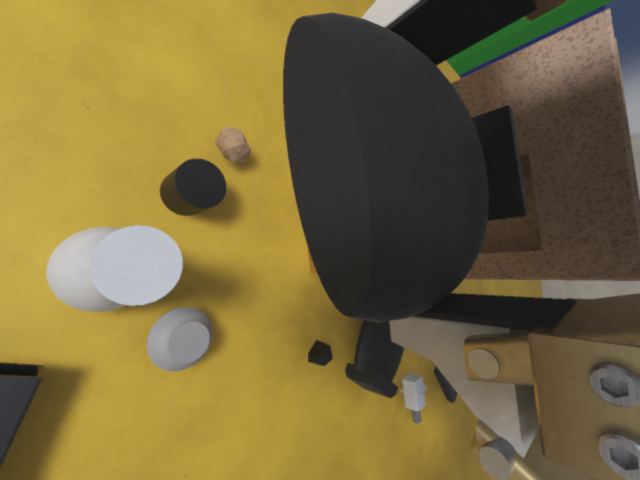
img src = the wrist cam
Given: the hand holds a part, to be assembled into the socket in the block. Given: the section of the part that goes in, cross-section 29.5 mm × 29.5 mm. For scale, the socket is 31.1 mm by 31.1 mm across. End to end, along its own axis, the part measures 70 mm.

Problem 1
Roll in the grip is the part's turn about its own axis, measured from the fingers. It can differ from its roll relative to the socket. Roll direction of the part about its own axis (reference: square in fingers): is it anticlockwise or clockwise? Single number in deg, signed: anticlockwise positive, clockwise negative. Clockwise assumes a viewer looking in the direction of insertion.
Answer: 0
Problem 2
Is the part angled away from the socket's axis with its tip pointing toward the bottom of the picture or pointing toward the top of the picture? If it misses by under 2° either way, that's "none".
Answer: up
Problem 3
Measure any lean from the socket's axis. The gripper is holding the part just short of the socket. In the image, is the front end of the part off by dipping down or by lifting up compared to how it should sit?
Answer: up
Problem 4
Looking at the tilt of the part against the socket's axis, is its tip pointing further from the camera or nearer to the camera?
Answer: further
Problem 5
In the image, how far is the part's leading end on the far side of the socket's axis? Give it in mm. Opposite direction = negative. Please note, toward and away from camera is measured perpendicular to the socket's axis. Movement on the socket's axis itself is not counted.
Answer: 2.0
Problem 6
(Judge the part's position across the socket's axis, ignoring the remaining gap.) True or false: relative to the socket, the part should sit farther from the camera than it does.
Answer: False
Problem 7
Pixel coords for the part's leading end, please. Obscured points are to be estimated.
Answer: (468,174)
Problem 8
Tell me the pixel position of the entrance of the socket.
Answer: (482,209)
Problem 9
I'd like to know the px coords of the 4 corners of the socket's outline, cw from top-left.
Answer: (434,176), (528,153), (542,250), (445,255)
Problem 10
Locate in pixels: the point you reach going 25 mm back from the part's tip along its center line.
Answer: (439,174)
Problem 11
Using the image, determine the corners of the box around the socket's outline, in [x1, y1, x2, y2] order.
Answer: [434, 153, 542, 255]
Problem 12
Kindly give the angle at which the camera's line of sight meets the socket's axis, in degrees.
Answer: 17
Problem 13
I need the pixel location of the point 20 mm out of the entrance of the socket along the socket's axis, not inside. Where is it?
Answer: (460,210)
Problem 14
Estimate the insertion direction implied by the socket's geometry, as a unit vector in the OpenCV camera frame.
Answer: [0.71, -0.07, 0.70]
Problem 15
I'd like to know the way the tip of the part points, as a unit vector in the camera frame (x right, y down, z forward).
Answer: [0.66, -0.14, 0.74]
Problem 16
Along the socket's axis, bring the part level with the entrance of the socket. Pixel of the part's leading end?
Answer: (481,177)
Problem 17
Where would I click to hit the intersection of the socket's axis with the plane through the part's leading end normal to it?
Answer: (469,210)
